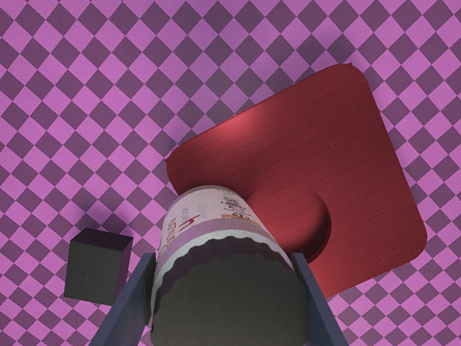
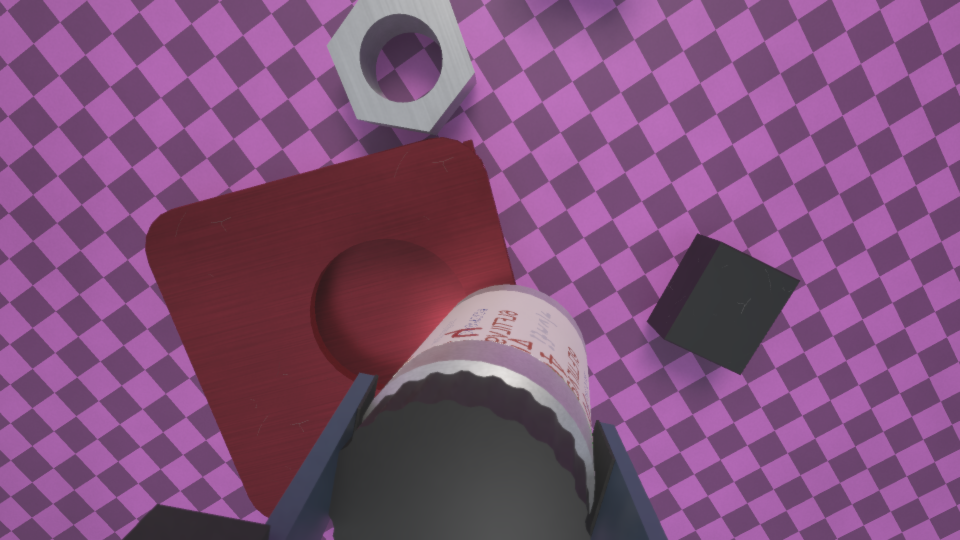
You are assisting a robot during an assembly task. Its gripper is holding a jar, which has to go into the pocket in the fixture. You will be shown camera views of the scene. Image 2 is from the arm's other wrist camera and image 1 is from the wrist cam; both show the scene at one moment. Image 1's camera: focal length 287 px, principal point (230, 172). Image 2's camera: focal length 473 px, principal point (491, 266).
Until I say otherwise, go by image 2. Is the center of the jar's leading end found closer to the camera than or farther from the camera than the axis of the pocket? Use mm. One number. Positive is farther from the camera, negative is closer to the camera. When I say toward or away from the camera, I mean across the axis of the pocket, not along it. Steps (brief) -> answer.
Image 2: leading end at (510, 355), pocket at (389, 317)
Image 1: leading end at (208, 228), pocket at (284, 228)
Let g be the gap along the axis, d the offset away from image 2's camera, and s the offset to the right in image 2
s ≈ 42.6 mm
In image 2 it looks -10.4 mm out along the axis: 0.37 g + 0.87 d - 0.32 s = -10.4
In image 1 it looks -15.9 mm out along the axis: 0.43 g - 0.81 d - 0.39 s = -15.9
Solving: g = 4.8 mm, d = 1.7 mm
Answer: +1.7
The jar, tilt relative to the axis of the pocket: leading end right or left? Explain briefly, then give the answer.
Leading end at (510, 355)
50 mm back along its center line: (482, 436)
If it were straight, that would be at (519, 441)
The difference has a component of 36.2 px left
At about 4.27 px/mm, that's 36.2 / 4.27 = 8.5 mm
Its tail end leans asin(8.5 / 50) = 10° that way, so its leading end points right
Answer: Right
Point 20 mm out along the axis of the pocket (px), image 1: (291, 244)
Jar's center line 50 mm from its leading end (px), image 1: (221, 276)
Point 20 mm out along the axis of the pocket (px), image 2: (375, 339)
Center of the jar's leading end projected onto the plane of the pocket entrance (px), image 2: (510, 349)
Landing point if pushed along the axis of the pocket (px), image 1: (209, 224)
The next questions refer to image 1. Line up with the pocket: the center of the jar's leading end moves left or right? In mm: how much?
Right, 41.8 mm
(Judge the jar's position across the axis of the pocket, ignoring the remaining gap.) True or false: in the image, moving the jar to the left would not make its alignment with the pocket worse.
False
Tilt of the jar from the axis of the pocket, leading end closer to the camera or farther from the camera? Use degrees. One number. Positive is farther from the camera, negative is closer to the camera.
0
